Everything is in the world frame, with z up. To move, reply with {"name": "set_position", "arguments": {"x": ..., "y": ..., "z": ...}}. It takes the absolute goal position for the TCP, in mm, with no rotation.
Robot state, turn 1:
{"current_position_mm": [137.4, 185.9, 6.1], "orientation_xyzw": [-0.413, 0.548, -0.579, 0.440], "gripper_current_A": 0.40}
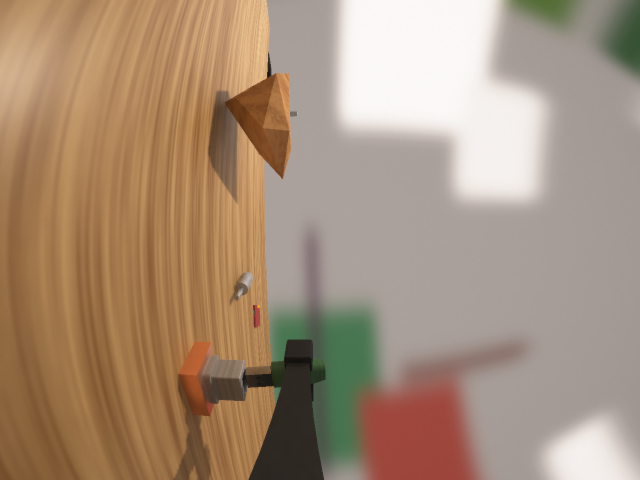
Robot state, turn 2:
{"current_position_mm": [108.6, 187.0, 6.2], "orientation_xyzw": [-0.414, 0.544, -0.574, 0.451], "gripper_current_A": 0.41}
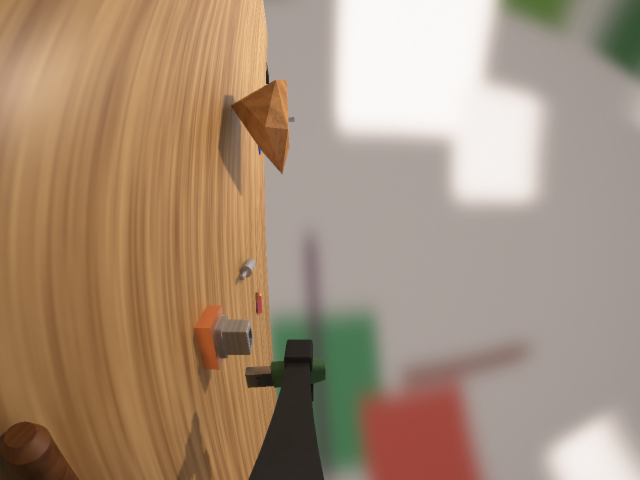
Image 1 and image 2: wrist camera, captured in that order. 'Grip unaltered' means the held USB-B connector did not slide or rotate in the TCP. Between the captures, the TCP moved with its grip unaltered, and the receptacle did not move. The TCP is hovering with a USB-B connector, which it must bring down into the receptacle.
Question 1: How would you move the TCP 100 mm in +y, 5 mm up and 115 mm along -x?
{"name": "set_position", "arguments": {"x": -6.4, "y": 287.0, "z": 11.2}}
